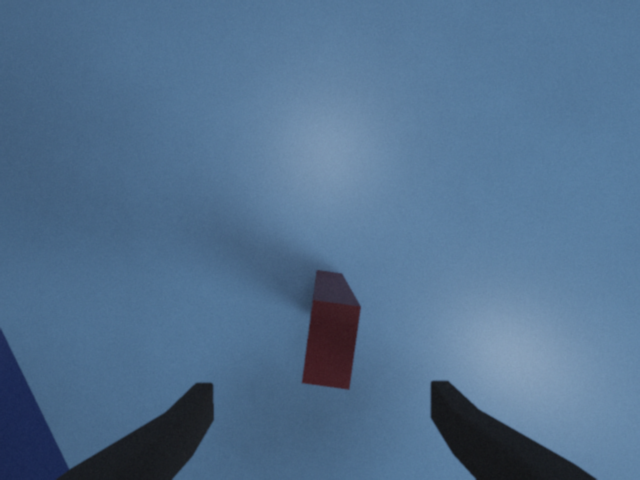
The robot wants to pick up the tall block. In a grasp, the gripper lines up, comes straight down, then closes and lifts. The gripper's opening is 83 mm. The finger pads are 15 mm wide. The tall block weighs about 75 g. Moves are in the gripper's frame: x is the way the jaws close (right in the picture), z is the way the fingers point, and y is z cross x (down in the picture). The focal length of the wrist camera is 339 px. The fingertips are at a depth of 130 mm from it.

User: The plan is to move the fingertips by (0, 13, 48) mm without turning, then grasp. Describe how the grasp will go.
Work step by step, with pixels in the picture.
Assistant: Open fingertips: (242, 381) and (400, 379)
Their height above the table: 82 mm
Way in: clear.
Between the pads: nothing. They close 5 mm to the side of it.
Answer: The fingers miss it, and close on air.

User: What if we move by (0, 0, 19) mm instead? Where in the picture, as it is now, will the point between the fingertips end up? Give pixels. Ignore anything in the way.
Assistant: (321, 380)

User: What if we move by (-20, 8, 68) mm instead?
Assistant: (287, 359)

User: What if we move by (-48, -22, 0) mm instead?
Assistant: (194, 346)
